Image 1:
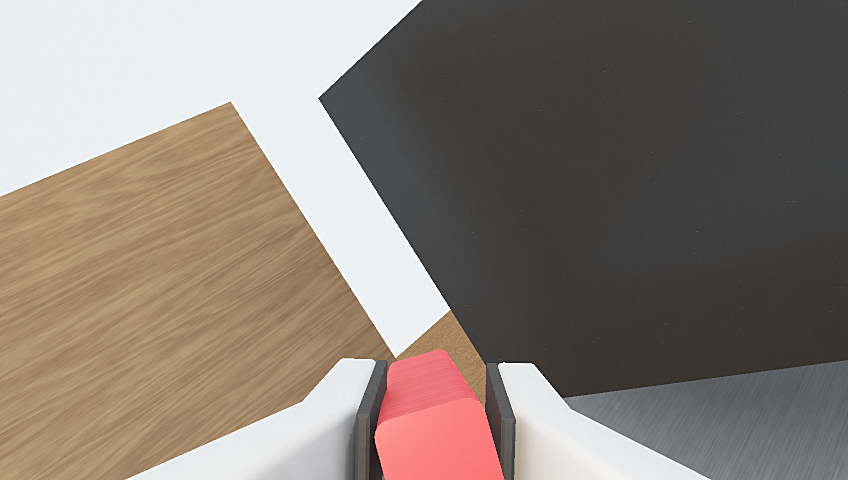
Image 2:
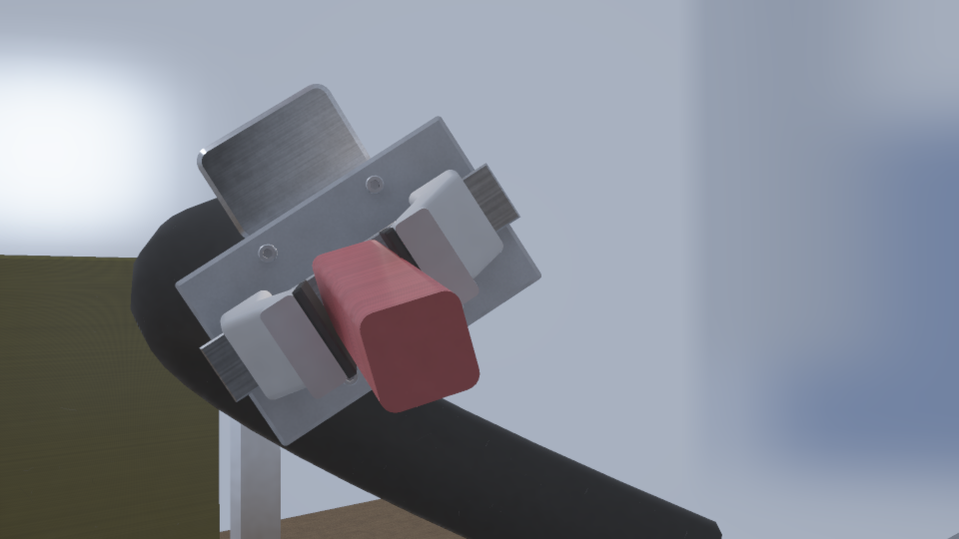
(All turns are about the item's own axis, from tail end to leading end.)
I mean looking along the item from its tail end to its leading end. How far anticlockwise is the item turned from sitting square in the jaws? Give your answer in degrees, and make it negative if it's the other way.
17

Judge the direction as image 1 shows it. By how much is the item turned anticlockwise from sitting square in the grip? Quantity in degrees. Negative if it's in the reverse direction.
17

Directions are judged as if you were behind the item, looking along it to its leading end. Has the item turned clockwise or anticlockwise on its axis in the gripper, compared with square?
Anticlockwise

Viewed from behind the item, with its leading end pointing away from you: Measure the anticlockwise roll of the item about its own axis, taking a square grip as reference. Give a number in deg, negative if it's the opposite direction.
17
